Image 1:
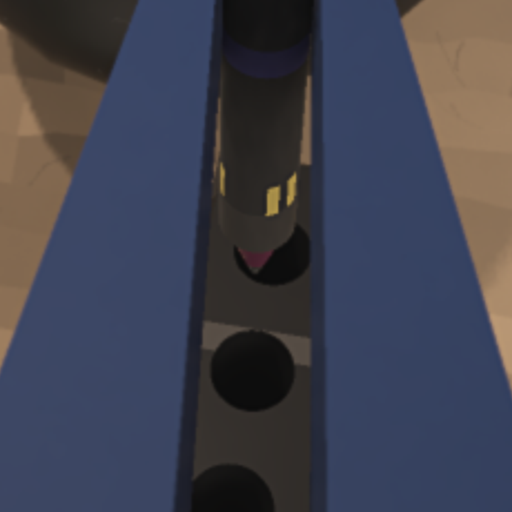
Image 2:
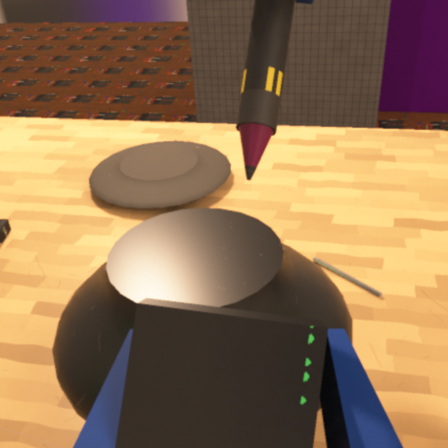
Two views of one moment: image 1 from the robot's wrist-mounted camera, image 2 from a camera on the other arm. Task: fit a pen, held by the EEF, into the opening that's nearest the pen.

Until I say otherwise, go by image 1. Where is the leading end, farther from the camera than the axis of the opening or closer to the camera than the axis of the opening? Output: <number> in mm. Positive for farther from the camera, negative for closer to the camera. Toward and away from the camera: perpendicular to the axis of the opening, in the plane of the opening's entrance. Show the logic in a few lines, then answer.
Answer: Image 1: leading end at (254, 270), opening at (252, 369)
Image 2: leading end at (248, 179), opening at (231, 315)
Let g be the gap along the axis, d the offset away from image 1's camera, and s the offset to the right in image 1
s ≈ -0.1 mm
In image 1 it looks 10.6 mm out along the axis: 0.46 g + 0.89 d = 10.6
In image 2 it looks 27.8 mm out along the axis: 1.0 g - 0.04 d = 27.8
Solving: g = 27.7 mm, d = -2.4 mm
Final answer: -2.4
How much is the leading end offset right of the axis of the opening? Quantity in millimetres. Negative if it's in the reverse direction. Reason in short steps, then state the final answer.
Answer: Leading end at (254, 270), opening at (252, 369)
Gap along the axis ≈ 27.7 mm
Pushed straight in, it lands at (250, 387)
Its miss has a component of 1.1 px left
Scale that way ≈ 7.75 px/mm
Offset = 1.1 / 7.75 = 0.1 mm
Final answer: -0.1
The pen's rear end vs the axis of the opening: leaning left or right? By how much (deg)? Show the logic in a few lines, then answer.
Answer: Leading end at (254, 270)
30 mm back along its center line: (262, 107)
If it were straight, that would be at (260, 105)
The difference has a component of 2.2 px right
At about 10.08 px/mm, that's 2.2 / 10.08 = 0.2 mm
Its rear end leans asin(0.2 / 30) = 0° that way
Final answer: 0 deg
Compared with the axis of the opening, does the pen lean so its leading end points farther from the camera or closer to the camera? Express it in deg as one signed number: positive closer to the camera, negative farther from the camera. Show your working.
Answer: If it were straight, the pen would be seen about 31° from end-on
It's seen about 31° from end-on
Its rear end leans 31 - 31 = 0°
Final answer: 0
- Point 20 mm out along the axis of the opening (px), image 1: (255, 287)
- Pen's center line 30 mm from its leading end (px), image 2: (269, 38)
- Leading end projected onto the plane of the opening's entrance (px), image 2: (230, 314)
